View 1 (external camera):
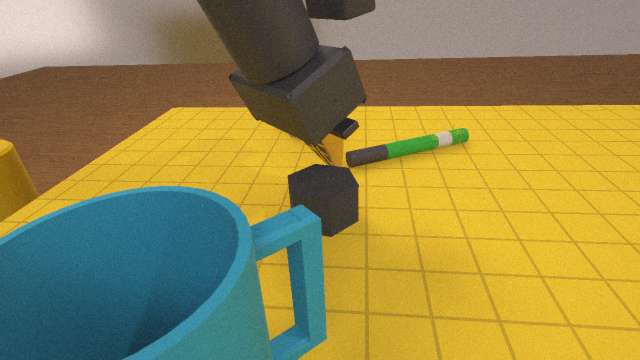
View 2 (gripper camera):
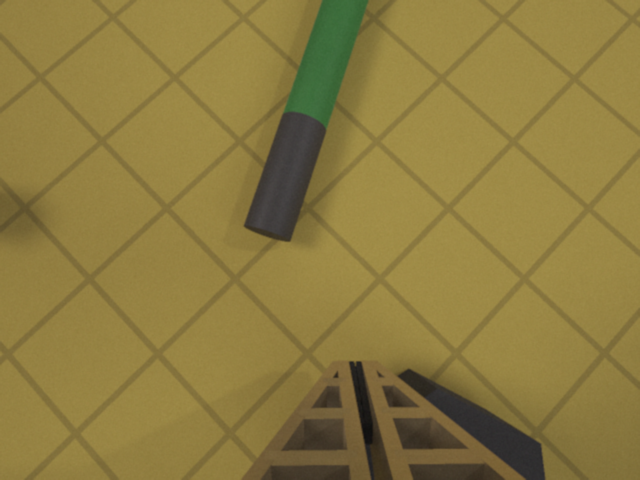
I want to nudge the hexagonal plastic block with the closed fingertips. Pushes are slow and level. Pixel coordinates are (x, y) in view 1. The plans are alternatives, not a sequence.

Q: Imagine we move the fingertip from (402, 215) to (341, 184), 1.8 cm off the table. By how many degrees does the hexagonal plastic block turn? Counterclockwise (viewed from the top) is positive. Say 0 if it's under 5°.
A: 44

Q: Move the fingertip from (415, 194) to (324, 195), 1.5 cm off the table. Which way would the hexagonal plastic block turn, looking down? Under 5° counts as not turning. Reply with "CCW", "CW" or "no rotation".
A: CCW

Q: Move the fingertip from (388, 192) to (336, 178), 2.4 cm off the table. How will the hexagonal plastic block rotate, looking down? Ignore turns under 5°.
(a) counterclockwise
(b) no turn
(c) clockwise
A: a

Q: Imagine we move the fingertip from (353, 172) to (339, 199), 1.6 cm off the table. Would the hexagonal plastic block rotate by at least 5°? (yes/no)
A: yes
